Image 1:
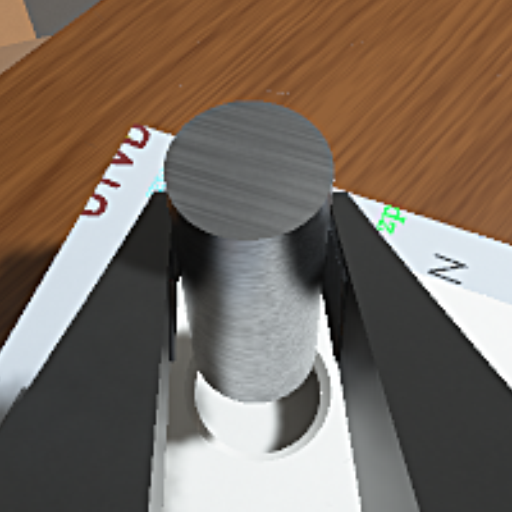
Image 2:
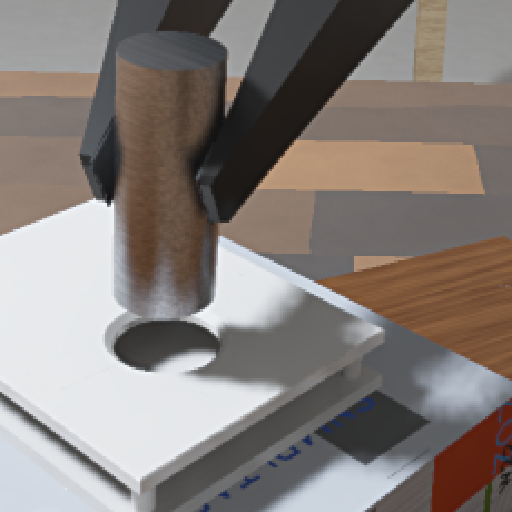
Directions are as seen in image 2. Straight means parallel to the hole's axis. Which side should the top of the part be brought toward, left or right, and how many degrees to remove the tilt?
Left, 2°
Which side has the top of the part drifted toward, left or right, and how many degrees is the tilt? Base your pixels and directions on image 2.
Right, 2°
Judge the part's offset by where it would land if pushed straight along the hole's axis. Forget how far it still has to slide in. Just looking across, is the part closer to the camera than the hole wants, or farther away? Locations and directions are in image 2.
closer
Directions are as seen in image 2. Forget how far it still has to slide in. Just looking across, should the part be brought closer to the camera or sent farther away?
farther away
